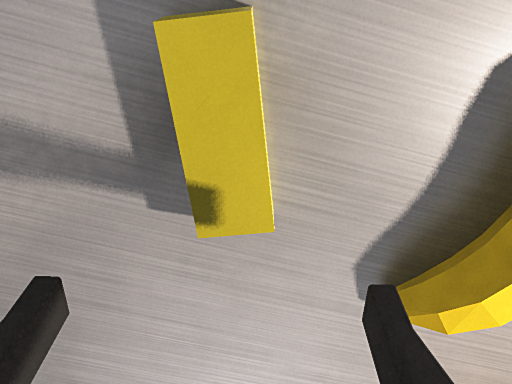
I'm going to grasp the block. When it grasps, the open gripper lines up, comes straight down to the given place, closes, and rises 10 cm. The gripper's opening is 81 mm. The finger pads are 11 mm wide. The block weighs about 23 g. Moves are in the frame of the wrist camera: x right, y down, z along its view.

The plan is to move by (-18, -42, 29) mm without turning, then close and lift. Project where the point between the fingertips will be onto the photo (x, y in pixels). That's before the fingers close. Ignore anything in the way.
(171, 154)

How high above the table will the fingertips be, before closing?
3 mm

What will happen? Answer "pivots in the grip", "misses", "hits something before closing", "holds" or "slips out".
holds

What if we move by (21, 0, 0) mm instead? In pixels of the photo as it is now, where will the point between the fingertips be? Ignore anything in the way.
(291, 299)

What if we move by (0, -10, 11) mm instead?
(218, 255)

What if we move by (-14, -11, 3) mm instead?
(166, 256)
